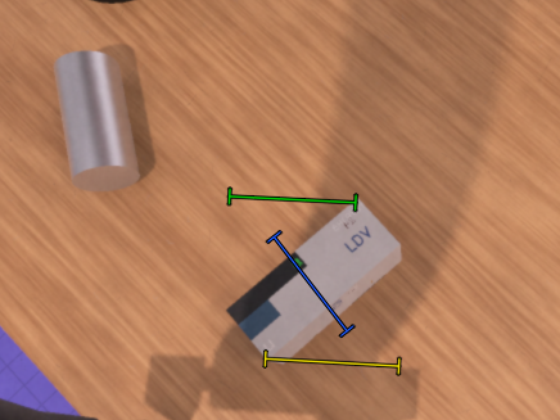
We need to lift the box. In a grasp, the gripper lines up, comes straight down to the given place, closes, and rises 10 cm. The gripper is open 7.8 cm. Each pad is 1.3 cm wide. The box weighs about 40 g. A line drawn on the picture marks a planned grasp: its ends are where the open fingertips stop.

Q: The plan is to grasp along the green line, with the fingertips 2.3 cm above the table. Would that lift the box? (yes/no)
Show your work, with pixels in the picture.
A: Open fingertips: [229, 196] and [355, 202]
Way in: a finger hits the box at [353, 201].
Answer: no
